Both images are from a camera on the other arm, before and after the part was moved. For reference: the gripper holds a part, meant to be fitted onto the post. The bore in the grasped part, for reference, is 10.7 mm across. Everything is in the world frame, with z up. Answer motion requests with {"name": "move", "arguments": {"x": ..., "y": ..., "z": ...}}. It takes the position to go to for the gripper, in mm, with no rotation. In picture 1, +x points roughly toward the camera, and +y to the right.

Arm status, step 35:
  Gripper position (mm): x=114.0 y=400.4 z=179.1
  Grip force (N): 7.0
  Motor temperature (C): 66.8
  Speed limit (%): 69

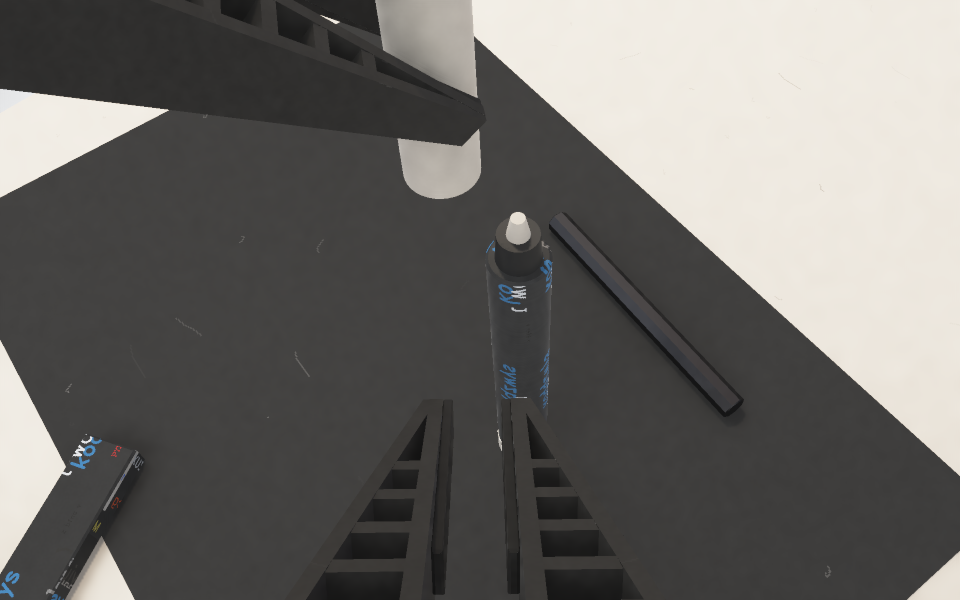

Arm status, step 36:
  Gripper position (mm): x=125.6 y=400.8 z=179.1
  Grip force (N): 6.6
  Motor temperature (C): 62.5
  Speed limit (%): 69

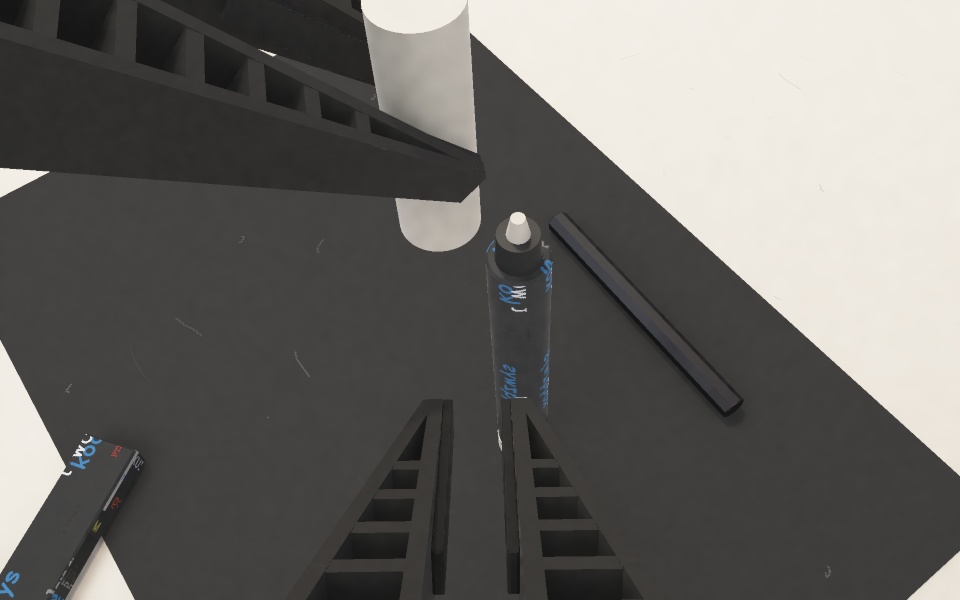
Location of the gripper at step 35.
x=114.0 y=400.4 z=179.1
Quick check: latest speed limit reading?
69%
